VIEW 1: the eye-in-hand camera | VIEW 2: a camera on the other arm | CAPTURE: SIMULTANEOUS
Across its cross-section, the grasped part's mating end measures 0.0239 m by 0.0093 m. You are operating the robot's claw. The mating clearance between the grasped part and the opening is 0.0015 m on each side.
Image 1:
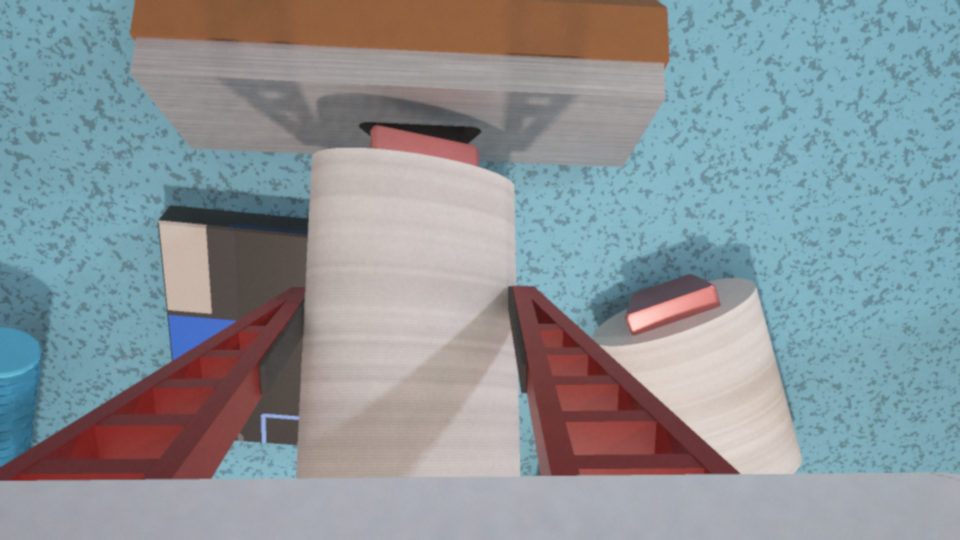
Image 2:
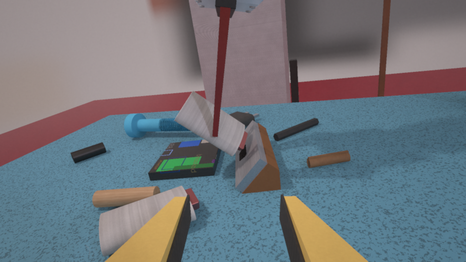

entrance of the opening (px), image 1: (420, 136)
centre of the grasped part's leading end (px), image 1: (419, 143)
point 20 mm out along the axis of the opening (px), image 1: (416, 221)
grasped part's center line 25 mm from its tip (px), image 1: (417, 259)
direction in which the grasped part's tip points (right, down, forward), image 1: [-0.01, -0.97, 0.24]
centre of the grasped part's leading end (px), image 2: (243, 143)
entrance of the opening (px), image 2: (242, 153)
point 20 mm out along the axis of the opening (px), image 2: (226, 142)
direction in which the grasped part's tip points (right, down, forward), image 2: [0.82, 0.53, 0.23]
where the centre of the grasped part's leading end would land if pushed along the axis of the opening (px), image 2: (248, 146)
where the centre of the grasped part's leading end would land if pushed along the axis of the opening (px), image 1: (420, 116)
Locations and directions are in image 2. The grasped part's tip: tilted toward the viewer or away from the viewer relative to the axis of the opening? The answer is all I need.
away
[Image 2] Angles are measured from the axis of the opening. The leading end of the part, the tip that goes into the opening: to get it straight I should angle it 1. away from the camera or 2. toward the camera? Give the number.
2
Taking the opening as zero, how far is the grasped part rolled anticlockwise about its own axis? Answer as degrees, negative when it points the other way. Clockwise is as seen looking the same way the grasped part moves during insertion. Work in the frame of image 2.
-25
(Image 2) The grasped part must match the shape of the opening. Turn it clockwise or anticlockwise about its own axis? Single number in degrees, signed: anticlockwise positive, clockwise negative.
25
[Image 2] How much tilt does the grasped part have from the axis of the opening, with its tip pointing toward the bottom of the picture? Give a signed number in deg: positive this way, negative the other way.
-1
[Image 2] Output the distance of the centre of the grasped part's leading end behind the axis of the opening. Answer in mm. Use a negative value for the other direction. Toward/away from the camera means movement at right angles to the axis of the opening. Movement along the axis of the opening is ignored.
-3
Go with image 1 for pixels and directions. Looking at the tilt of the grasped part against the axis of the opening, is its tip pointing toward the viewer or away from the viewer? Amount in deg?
0°
